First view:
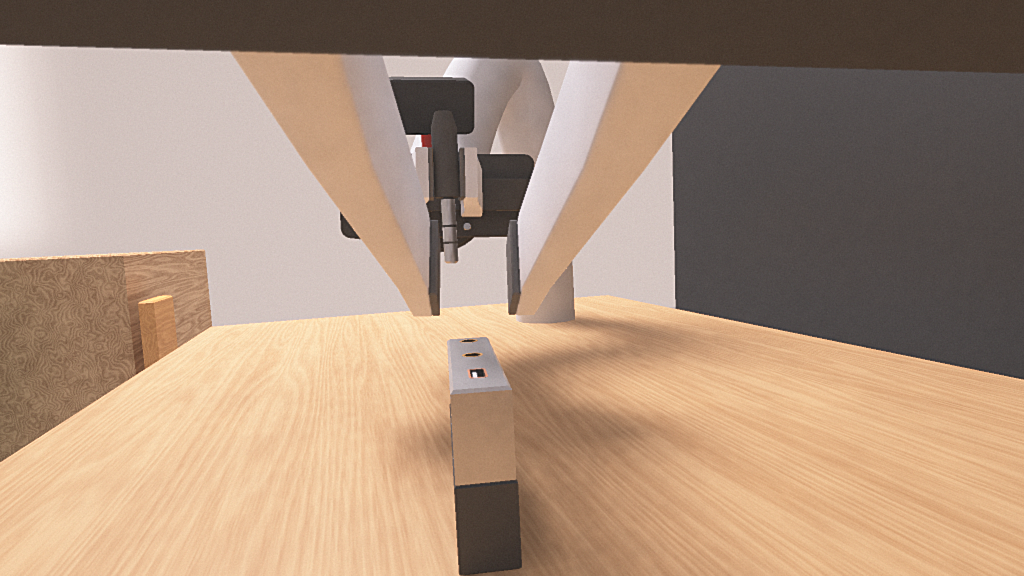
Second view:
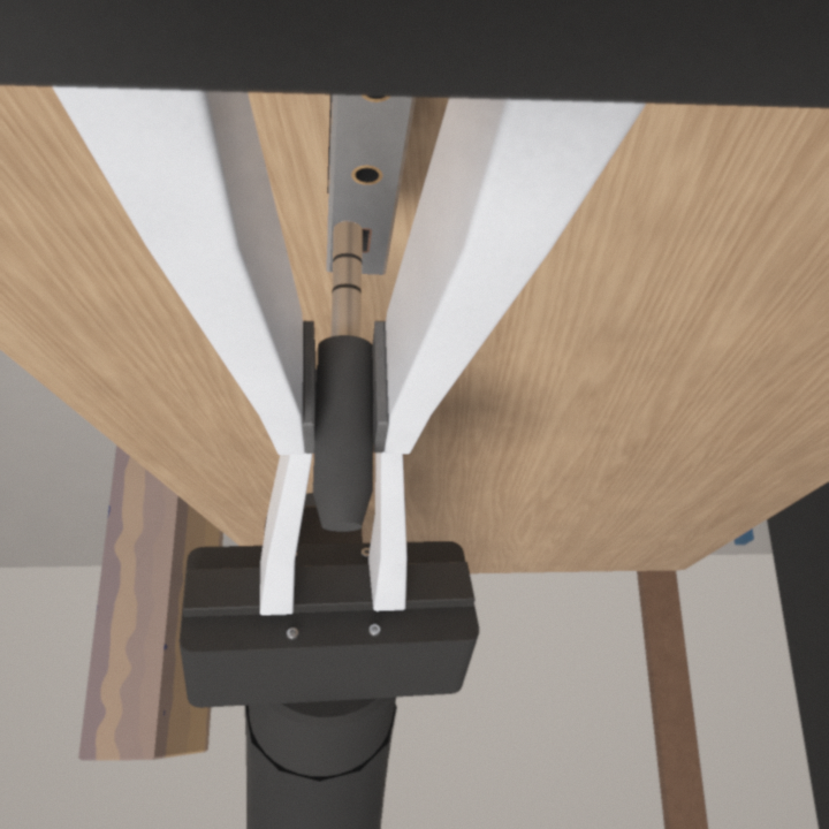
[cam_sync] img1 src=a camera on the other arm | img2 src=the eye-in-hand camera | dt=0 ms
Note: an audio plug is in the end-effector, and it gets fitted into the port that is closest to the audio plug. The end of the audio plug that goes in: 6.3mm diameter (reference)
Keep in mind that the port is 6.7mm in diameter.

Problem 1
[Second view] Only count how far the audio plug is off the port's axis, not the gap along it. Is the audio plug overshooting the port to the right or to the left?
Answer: left
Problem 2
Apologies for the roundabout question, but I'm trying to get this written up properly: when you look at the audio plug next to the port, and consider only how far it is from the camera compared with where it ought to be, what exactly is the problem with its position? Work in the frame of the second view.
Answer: It's too far from the camera
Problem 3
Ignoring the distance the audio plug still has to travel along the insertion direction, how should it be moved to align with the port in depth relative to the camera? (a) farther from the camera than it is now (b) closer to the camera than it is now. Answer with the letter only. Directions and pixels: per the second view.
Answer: b
